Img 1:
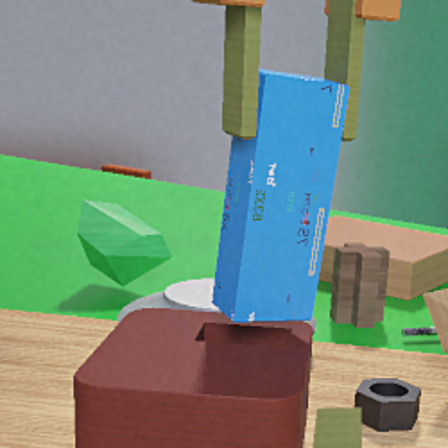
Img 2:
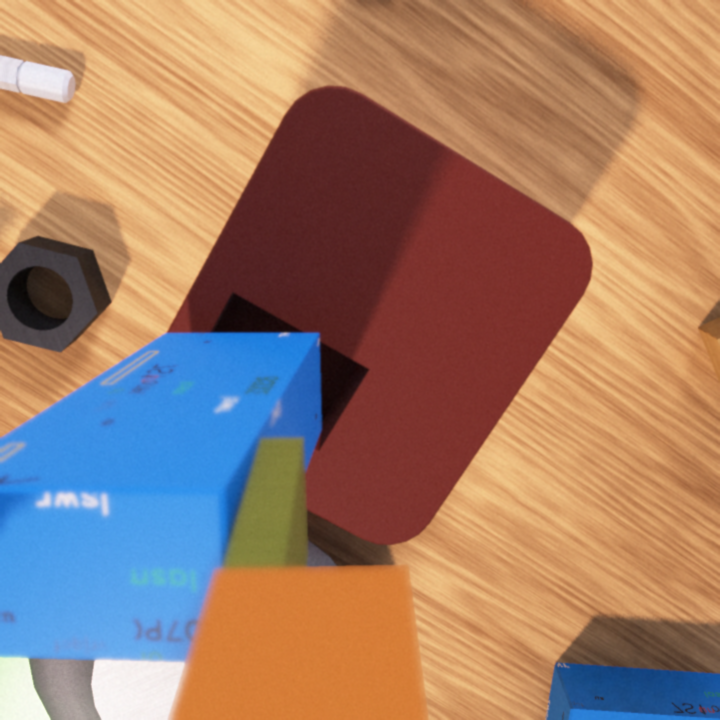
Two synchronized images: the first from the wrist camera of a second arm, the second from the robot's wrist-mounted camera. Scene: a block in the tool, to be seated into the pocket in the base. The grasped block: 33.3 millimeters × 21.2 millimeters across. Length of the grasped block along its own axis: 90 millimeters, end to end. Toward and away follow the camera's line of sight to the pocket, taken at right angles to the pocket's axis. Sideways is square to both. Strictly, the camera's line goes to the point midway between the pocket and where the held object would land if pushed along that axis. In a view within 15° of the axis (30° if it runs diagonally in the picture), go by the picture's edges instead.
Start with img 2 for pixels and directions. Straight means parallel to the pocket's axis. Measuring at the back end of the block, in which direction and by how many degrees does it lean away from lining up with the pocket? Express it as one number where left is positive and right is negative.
+5°

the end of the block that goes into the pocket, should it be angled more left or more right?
left

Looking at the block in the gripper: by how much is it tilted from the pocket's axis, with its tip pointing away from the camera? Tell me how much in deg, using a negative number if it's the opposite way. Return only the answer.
1

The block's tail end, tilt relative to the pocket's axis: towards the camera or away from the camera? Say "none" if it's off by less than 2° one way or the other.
none

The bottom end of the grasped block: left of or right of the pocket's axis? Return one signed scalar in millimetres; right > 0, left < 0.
-6.2

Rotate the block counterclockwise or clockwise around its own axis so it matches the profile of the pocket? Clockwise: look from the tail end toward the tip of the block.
clockwise

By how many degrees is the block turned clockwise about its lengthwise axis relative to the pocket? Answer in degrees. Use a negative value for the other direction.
-31

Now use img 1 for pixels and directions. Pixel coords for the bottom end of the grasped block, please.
[261, 312]

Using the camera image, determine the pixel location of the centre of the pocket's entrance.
[244, 334]

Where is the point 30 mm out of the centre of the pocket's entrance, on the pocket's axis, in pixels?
[247, 260]

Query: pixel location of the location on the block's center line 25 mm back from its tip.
[270, 250]

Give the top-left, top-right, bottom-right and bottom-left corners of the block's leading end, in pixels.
[213, 304], [286, 303], [309, 320], [233, 322]

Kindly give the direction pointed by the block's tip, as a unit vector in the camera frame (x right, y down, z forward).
[-0.17, 0.93, 0.32]

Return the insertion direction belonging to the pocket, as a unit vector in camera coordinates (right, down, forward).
[-0.08, 0.95, 0.31]

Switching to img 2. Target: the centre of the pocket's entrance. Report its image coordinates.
[277, 373]

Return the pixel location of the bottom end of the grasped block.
[244, 380]

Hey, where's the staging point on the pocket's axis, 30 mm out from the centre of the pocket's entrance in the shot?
[262, 419]

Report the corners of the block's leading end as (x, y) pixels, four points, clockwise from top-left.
[169, 335], [316, 335], [318, 425], [174, 424]

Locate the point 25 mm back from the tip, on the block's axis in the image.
[217, 413]

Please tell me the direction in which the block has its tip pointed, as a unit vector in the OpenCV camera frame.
[0.07, -0.22, 0.97]

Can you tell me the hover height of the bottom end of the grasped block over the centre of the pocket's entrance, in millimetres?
8.9

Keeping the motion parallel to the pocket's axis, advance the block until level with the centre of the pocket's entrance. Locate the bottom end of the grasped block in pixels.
[249, 369]

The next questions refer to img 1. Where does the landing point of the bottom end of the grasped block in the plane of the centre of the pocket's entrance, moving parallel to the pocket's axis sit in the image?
[260, 334]
